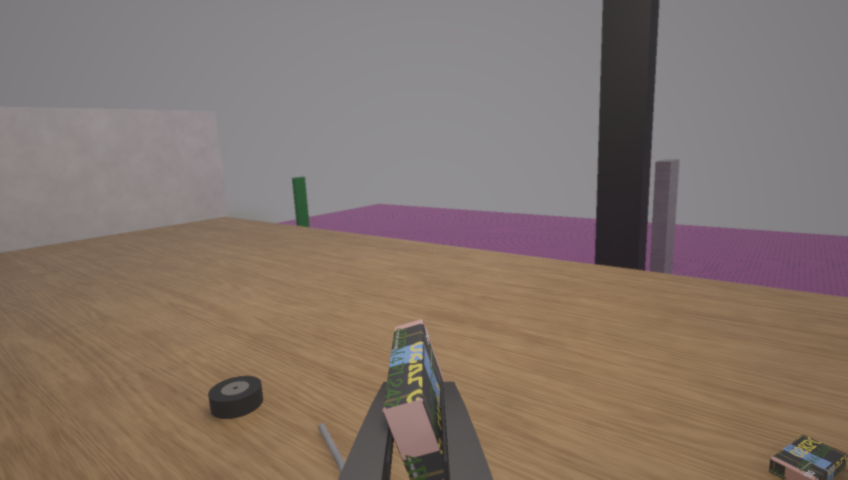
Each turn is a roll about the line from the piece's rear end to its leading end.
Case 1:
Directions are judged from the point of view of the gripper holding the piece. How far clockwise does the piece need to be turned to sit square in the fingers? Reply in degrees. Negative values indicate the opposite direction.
+18
